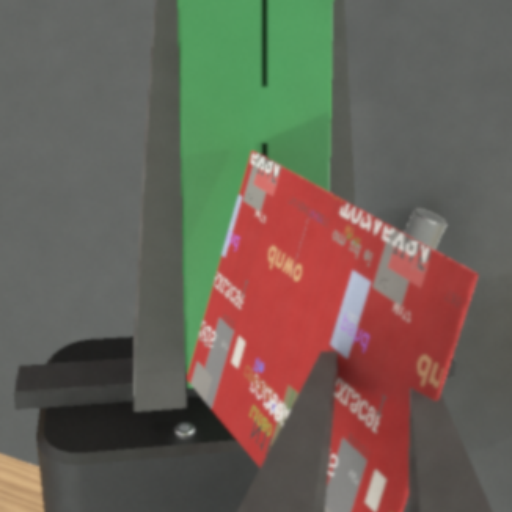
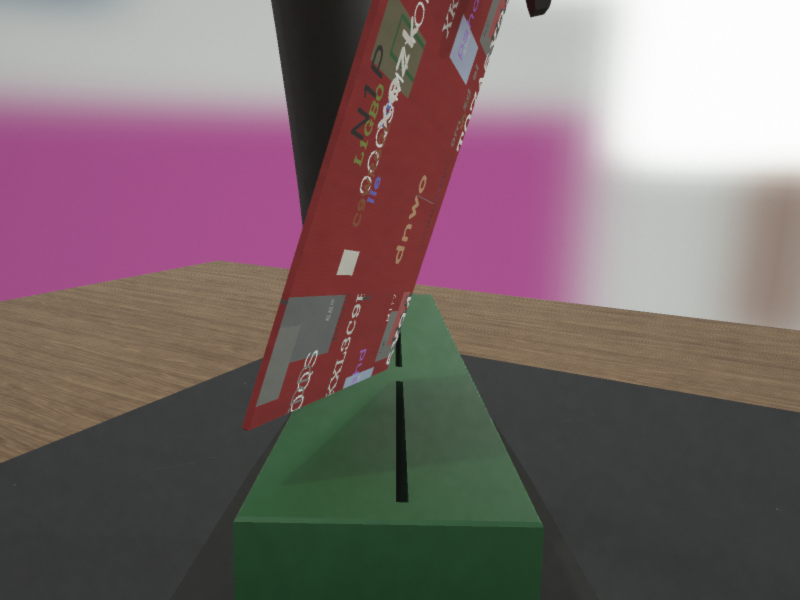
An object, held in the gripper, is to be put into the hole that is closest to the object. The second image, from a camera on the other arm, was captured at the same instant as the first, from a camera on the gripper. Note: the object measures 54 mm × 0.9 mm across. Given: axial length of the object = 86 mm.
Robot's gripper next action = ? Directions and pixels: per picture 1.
Tilt the object's tail end 16° left and 4° closer to the camera, pivoting on its leading end. Roll it 17° counterclockwise, as seen from its tail end. Move the object 10 mm right and 3 mm farther from the camera. Then push it straight in.

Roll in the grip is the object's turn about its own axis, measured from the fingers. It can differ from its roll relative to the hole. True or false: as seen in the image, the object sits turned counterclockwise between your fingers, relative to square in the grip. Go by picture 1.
False

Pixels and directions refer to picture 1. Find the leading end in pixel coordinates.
(219, 266)

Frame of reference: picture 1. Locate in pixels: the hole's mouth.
(264, 257)

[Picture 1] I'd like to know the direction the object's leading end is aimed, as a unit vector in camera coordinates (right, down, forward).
[-0.50, -0.26, 0.83]

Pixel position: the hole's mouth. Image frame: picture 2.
(400, 425)

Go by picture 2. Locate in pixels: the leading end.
(333, 392)

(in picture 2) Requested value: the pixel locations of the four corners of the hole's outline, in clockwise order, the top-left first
(395, 382), (403, 382), (408, 498), (395, 498)

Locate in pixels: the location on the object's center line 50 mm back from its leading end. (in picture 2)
(434, 74)

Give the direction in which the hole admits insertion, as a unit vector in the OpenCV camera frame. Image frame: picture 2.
[-0.02, 0.99, 0.12]

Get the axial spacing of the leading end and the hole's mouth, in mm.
5 mm

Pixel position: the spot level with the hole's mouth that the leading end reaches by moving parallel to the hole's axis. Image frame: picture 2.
(333, 423)

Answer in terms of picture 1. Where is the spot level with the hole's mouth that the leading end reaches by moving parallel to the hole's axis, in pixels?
(218, 258)

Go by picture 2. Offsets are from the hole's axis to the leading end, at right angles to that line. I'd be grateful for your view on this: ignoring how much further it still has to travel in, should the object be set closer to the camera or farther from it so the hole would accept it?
closer

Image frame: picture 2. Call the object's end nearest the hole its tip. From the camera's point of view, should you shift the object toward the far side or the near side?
The near side

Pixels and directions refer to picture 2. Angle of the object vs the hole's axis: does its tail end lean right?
Yes

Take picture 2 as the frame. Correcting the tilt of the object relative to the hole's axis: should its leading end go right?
Yes
